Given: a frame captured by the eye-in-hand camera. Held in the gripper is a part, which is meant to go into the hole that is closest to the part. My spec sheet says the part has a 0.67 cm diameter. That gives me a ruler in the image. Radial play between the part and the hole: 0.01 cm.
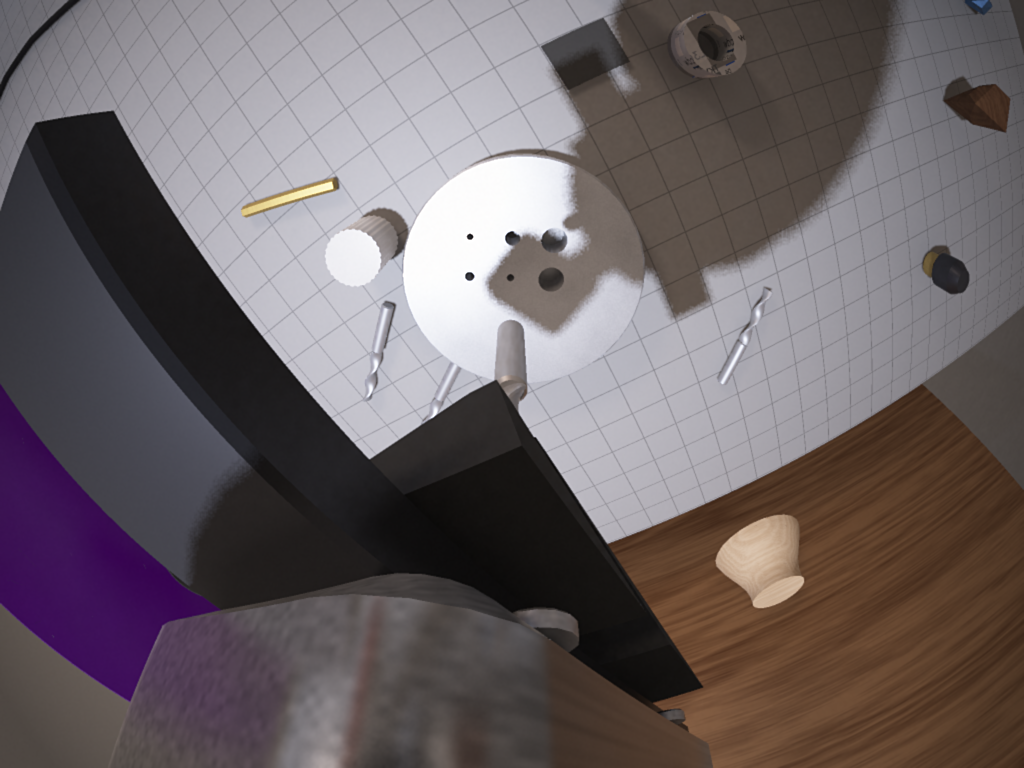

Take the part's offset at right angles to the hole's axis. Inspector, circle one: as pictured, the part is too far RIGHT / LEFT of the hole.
Left

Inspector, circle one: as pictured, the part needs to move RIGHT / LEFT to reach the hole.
Right

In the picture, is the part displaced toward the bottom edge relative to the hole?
Yes

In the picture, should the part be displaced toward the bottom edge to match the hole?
No
